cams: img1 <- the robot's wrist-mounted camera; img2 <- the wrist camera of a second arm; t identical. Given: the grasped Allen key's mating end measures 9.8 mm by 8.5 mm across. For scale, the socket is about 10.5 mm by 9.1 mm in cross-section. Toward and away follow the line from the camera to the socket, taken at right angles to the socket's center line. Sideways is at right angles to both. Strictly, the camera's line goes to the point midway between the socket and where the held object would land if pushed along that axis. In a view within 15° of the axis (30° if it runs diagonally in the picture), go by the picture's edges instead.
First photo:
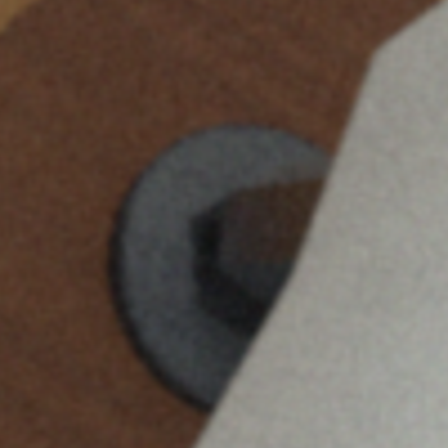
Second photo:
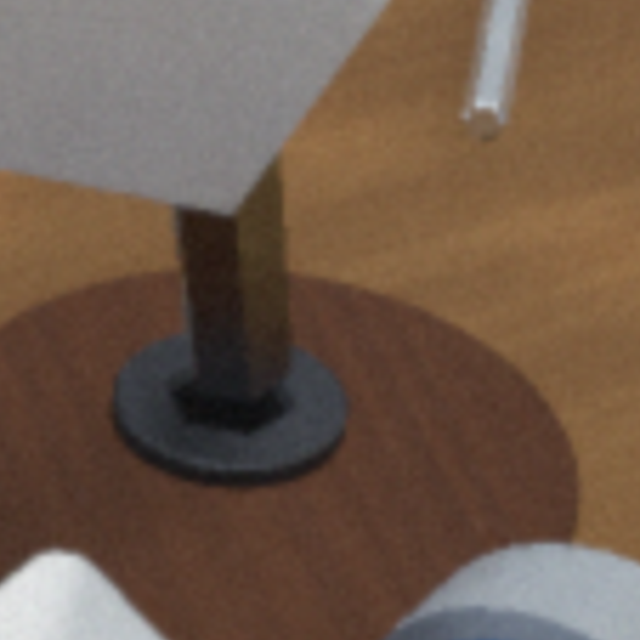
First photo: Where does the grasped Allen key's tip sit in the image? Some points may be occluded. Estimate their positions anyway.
(274, 236)

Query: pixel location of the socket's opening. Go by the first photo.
(265, 264)

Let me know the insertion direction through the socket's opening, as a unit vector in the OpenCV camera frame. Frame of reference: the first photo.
[-0.48, 0.47, 0.74]

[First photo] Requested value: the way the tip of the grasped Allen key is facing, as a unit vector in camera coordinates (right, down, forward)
[-0.55, 0.19, 0.82]

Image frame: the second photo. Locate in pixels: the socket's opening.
(230, 394)

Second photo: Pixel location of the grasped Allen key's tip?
(239, 365)

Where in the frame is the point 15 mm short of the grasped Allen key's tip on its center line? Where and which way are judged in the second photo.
(230, 248)

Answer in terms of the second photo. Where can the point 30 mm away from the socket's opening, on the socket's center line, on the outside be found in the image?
(267, 91)

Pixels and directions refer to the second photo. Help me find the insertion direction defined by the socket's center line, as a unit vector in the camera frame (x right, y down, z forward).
[-0.02, 0.71, 0.71]

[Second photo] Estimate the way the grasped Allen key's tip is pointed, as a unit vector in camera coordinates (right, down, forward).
[0.15, 0.52, 0.84]

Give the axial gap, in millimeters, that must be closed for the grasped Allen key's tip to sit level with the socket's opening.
2.4 mm

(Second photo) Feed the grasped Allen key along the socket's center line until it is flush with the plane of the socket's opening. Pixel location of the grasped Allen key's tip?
(237, 388)

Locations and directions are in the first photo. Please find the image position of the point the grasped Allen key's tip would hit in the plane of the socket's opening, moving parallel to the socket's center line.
(259, 248)

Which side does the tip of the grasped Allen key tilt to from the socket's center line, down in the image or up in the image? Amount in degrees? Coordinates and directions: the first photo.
Up, 15 degrees

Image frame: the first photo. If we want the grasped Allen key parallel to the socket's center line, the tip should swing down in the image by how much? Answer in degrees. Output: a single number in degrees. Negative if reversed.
15

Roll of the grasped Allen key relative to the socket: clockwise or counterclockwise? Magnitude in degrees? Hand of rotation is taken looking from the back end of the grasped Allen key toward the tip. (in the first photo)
Clockwise, 5 degrees

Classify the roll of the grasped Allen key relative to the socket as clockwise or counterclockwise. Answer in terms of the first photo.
Clockwise

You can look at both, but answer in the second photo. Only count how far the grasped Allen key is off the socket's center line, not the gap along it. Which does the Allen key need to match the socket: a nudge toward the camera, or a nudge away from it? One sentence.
It needs a nudge toward the camera.

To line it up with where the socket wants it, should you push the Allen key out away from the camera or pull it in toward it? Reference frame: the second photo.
Pull in
